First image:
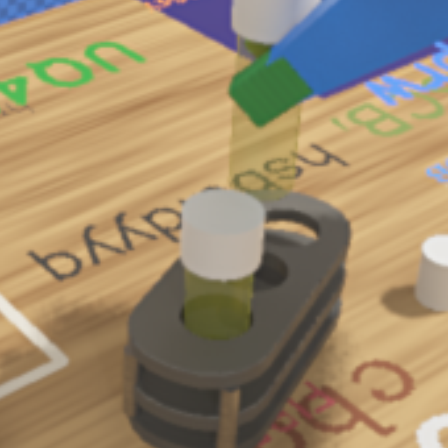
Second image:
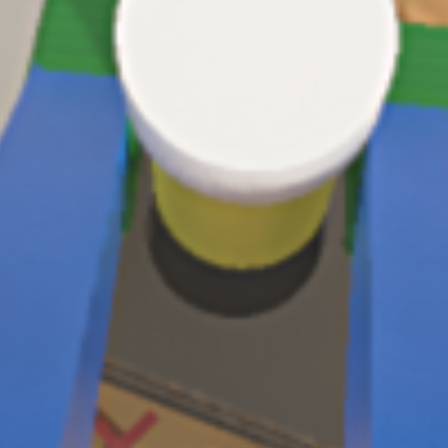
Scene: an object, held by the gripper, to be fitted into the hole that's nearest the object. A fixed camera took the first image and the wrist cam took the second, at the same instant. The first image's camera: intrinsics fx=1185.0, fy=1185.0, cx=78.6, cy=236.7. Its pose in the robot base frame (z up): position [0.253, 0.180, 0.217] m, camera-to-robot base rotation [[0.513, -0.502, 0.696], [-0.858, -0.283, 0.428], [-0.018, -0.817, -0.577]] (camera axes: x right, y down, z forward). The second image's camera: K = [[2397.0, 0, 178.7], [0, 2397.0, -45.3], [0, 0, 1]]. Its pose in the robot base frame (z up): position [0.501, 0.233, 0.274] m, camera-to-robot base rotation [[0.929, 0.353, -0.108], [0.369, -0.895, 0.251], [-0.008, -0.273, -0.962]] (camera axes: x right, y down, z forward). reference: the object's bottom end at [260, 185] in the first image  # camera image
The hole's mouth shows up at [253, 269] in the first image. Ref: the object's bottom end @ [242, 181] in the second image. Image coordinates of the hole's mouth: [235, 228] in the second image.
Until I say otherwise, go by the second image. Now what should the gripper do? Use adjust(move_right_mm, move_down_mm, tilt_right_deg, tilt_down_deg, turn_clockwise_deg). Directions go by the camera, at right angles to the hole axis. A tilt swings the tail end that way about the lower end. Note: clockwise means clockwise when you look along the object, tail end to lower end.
adjust(-0.3, 0.0, 0, 0, 0)
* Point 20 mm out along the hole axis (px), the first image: [258, 206]
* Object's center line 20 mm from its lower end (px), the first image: [266, 116]
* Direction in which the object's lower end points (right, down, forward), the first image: [0.02, 0.82, 0.58]
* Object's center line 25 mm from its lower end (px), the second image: [247, 126]
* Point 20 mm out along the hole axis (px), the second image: [238, 193]
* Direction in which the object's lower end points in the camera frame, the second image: [0.01, 0.27, 0.96]
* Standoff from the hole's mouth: 26.0 mm
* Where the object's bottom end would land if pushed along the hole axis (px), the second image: [238, 228]
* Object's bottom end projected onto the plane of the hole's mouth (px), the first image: [253, 269]
